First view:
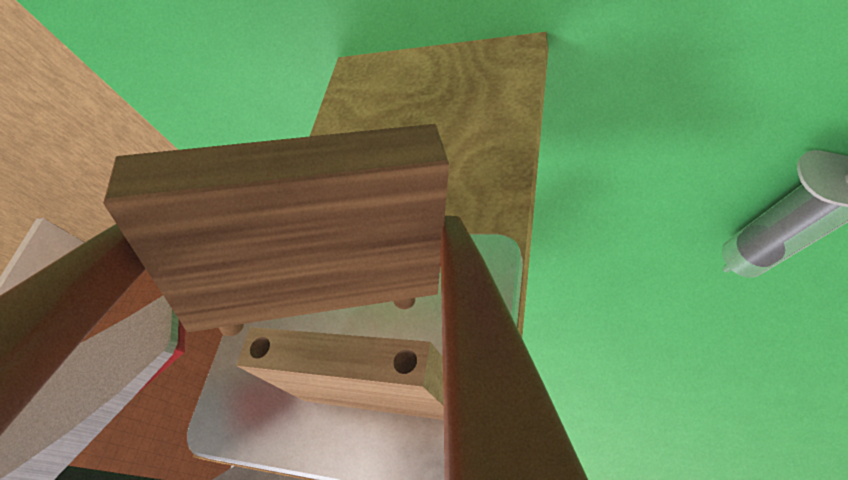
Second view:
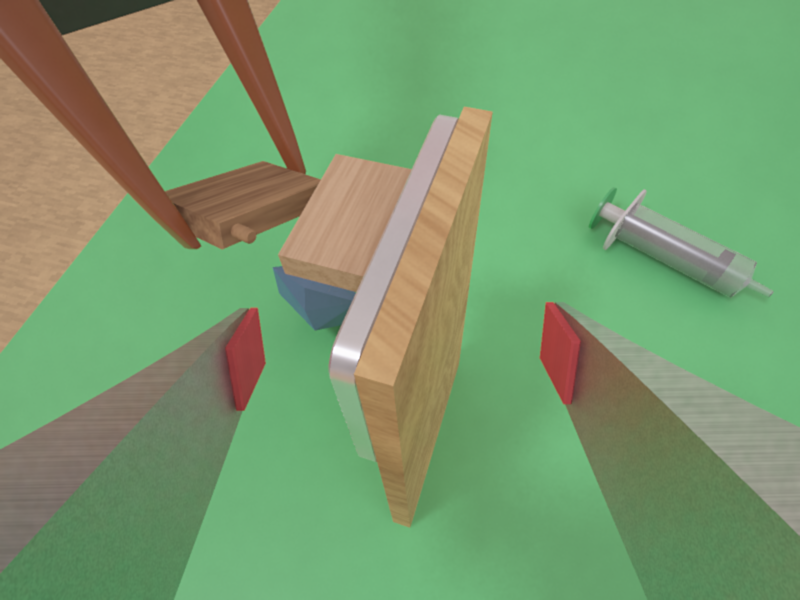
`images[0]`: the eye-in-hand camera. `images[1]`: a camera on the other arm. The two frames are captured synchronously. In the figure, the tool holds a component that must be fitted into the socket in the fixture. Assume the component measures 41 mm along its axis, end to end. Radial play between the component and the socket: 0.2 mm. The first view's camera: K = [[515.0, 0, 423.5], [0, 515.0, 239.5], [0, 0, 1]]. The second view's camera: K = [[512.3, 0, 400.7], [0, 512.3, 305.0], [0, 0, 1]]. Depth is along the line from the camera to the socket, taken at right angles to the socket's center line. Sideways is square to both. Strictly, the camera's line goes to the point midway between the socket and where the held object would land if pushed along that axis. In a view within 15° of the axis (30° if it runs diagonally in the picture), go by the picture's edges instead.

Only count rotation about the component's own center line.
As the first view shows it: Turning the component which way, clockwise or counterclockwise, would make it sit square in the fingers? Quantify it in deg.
Clockwise, 13 degrees
